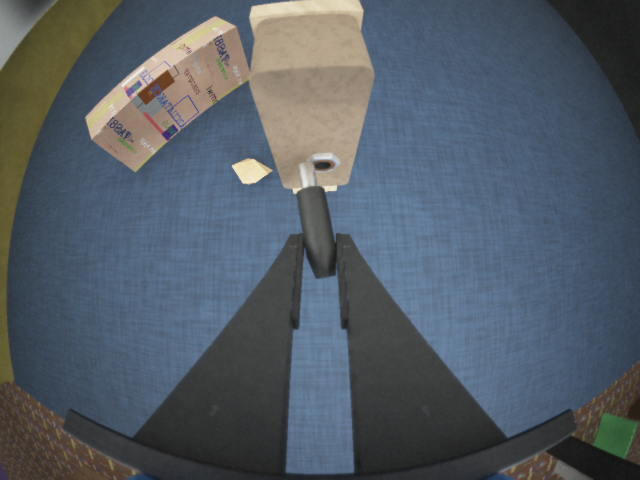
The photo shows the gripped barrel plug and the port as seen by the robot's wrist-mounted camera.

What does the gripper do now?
Tilt the gripped barrel plug's tail end 6° to the left, pivoting on its tip. Move the gripped barrel plug 6.2 mm to the right and 5.7 mm away from the viewer. Then push it straight in.
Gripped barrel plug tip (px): (305, 163)
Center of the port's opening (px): (322, 165)
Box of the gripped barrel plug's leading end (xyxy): [299, 160, 310, 166]
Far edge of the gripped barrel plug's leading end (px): (305, 166)
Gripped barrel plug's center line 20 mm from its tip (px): (315, 217)
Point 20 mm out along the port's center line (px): (327, 216)
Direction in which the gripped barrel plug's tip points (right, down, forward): [-0.17, -0.96, 0.20]
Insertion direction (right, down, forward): [-0.08, -0.98, 0.19]
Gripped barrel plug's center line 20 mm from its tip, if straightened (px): (308, 218)
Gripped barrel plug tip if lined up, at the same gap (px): (323, 169)
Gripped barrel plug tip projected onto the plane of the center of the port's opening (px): (305, 159)
